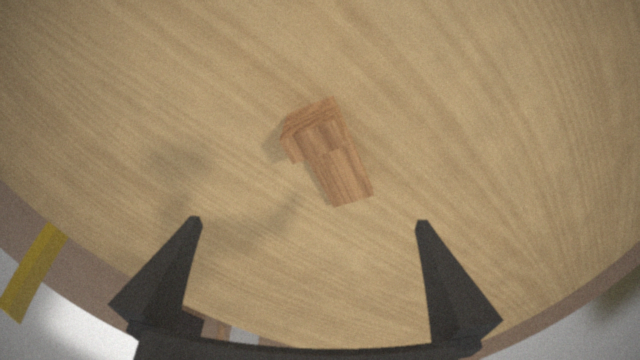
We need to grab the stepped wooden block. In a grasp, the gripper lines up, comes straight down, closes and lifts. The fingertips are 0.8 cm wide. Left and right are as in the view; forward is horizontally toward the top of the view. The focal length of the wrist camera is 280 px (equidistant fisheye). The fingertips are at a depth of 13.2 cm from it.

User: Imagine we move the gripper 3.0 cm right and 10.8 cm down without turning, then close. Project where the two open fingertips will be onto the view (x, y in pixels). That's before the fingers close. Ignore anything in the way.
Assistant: (284, 121) and (418, 124)

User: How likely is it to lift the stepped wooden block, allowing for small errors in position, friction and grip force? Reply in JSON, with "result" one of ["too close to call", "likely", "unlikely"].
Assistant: {"result": "too close to call"}
